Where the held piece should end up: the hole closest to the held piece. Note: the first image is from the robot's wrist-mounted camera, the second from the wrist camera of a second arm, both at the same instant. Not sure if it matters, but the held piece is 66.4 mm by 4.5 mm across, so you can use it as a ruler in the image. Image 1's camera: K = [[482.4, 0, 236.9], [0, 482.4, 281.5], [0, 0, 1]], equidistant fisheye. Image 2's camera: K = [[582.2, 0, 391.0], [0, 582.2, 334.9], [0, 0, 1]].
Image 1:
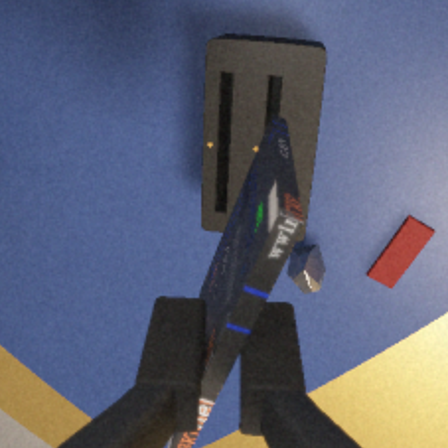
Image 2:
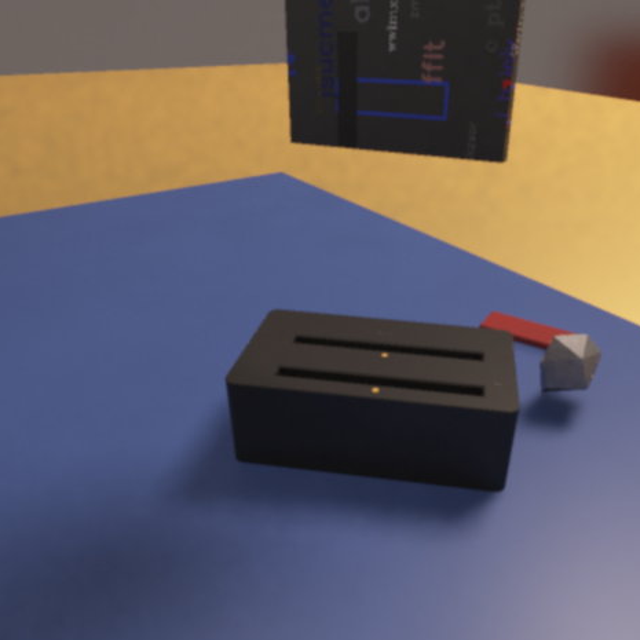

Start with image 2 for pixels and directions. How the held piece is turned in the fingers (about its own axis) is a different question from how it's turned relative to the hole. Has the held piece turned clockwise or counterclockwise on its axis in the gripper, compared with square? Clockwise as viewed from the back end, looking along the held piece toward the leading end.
clockwise

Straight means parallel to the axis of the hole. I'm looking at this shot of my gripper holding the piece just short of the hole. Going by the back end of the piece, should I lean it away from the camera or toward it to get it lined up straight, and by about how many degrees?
Toward the camera, 5°

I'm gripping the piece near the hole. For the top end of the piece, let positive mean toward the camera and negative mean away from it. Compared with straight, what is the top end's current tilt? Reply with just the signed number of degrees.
-5

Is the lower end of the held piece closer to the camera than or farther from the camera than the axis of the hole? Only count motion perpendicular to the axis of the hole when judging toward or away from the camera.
closer

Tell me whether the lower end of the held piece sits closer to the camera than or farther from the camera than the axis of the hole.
closer

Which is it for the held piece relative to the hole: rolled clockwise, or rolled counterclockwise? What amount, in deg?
17° clockwise

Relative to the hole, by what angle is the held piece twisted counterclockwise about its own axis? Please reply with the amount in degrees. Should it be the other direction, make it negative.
-17
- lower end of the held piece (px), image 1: [239, 210]
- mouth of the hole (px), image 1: [269, 150]
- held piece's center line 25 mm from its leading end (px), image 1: [235, 247]
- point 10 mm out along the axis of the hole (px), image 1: [267, 156]
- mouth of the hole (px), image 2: [386, 347]
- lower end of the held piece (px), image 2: [392, 151]
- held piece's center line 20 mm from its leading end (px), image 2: [394, 75]
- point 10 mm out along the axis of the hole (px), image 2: [387, 322]
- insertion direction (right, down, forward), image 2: [-0.03, 0.86, 0.50]
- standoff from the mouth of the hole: 68.2 mm
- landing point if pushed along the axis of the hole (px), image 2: [385, 352]
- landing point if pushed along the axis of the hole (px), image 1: [261, 149]
